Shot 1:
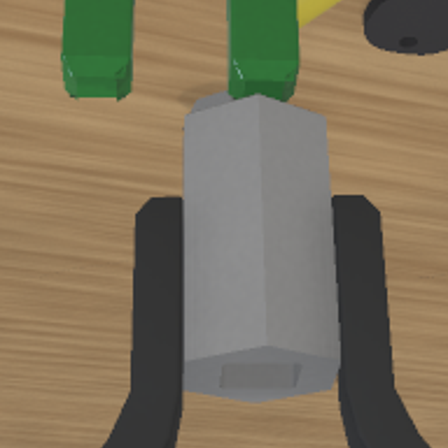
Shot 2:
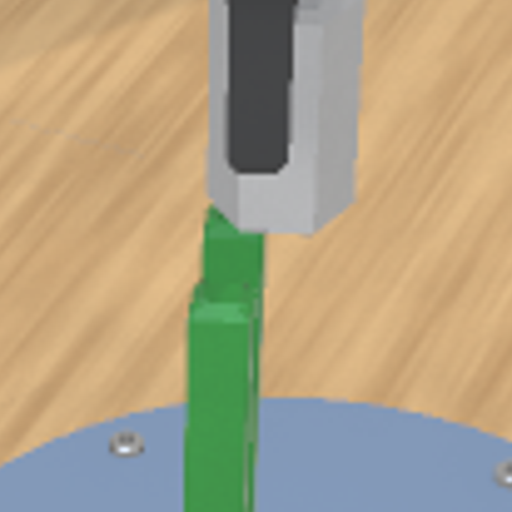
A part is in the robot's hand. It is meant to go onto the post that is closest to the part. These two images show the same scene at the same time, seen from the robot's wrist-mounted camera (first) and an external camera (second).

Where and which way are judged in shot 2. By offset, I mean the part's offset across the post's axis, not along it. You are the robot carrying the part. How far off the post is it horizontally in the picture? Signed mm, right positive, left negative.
+4.5 mm

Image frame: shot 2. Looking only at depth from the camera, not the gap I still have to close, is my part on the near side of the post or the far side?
It's on the near side.

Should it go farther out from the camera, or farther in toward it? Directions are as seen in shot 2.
Farther out from the camera, 1.0 mm.

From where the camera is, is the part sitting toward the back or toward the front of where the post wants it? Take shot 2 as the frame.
front
